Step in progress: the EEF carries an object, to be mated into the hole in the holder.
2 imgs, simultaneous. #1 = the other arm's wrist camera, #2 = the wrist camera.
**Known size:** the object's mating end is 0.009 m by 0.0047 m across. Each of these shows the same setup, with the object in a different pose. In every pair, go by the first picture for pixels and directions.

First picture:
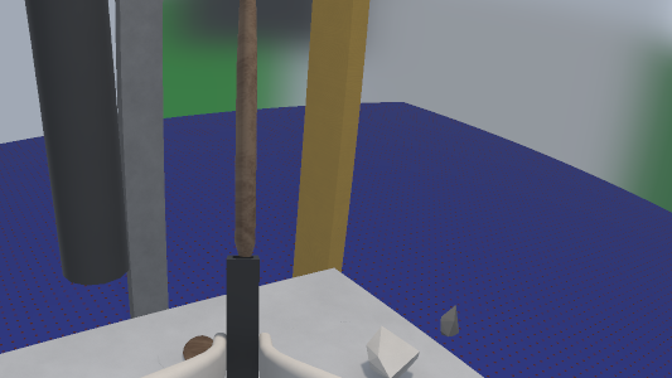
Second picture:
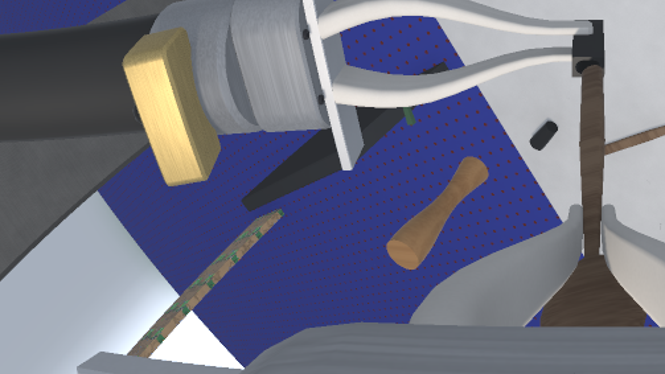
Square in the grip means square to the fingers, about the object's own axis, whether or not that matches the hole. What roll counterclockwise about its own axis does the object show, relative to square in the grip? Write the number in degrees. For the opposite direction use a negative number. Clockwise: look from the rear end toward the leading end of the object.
+19.1

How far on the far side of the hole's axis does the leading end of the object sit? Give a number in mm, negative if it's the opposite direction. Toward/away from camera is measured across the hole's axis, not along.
+1.8

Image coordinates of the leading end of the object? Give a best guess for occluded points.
(244, 256)

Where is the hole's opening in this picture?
(243, 257)

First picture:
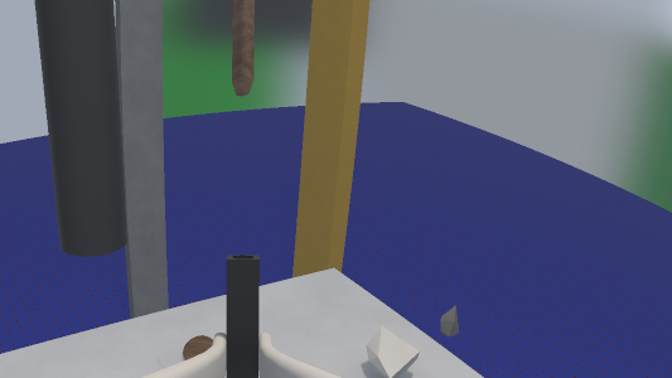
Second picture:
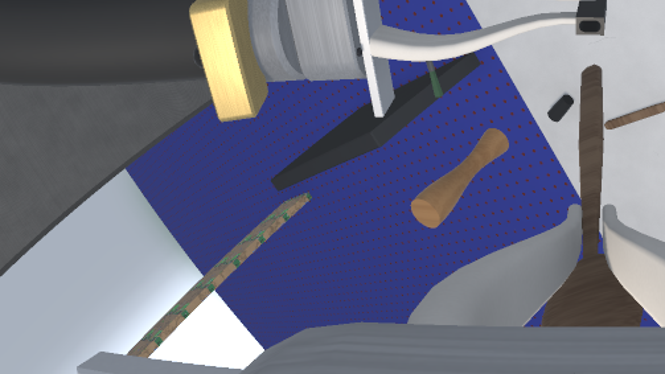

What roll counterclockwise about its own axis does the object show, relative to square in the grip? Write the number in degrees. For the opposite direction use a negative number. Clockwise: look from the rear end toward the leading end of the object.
+25.1

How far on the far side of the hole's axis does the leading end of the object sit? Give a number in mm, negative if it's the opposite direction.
+3.6

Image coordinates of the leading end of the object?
(242, 94)

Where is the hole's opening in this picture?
(243, 257)

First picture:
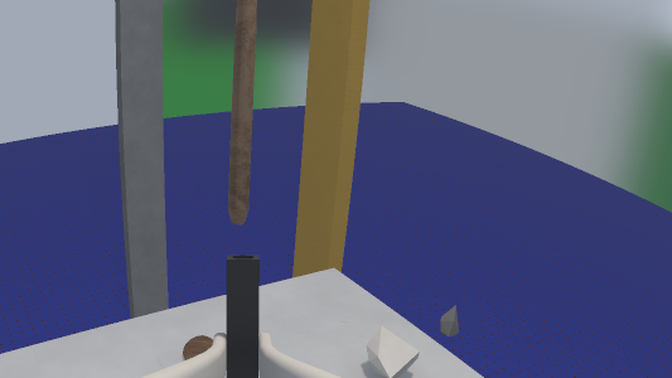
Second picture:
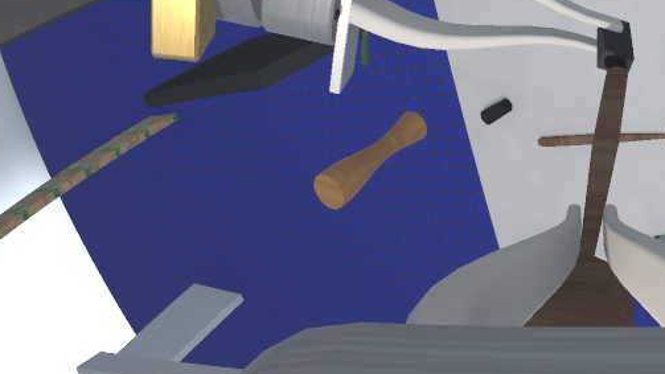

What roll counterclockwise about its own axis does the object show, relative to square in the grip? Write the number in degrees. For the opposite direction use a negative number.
0.0

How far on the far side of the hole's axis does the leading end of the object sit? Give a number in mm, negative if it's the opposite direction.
0.0

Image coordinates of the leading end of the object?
(237, 223)

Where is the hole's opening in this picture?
(243, 257)
